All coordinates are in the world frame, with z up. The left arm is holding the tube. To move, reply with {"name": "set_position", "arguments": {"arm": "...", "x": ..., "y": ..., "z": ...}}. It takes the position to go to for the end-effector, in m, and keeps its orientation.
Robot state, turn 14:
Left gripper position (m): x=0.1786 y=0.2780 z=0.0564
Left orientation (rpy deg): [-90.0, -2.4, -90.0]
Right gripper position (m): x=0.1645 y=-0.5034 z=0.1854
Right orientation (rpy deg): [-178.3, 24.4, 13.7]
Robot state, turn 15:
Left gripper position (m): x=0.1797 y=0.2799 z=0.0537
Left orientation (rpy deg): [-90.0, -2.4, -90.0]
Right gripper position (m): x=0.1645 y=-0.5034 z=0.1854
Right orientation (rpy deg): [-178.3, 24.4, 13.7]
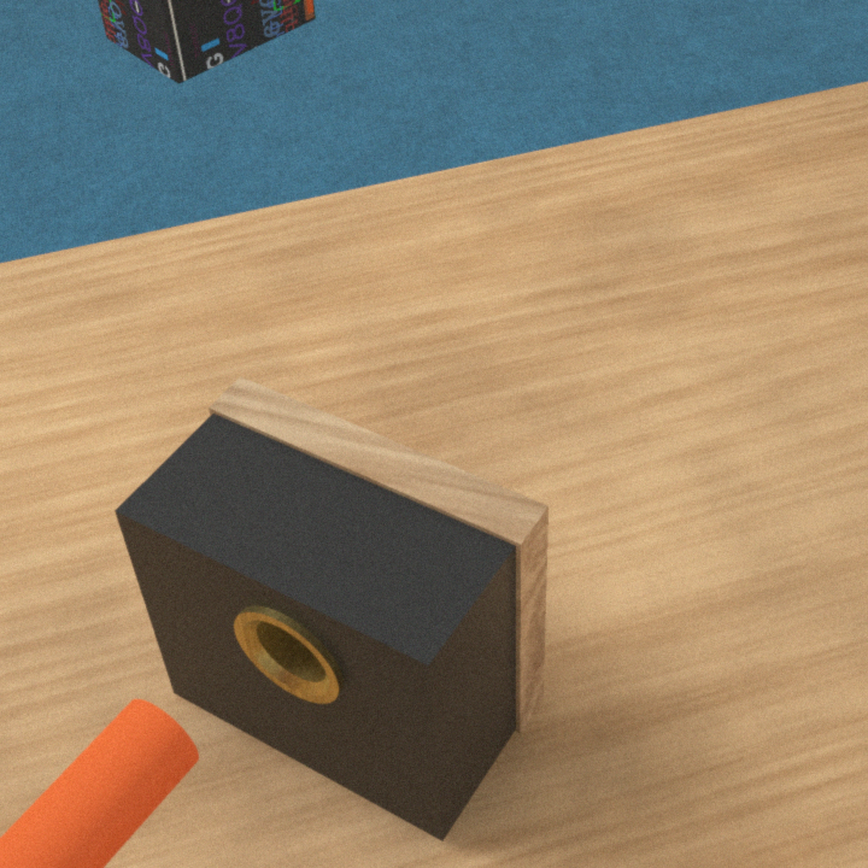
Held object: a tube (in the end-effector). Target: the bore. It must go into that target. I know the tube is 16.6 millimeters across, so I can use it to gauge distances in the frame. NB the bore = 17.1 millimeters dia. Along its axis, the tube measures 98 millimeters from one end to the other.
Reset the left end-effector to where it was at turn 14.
{"name": "set_position", "arguments": {"arm": "left", "x": 0.1786, "y": 0.2780, "z": 0.0564}}
